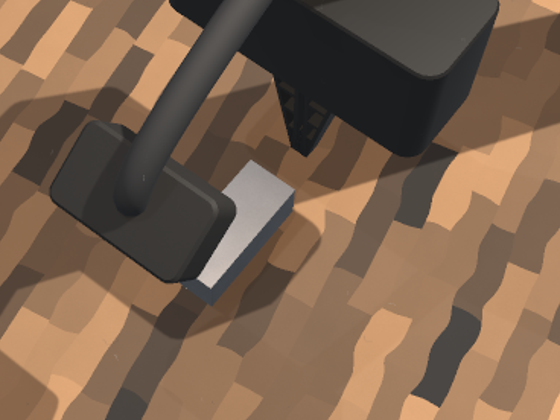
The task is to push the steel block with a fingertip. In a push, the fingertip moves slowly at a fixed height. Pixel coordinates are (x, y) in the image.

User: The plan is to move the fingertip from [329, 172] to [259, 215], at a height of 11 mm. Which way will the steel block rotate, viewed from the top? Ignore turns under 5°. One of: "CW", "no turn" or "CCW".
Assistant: no turn
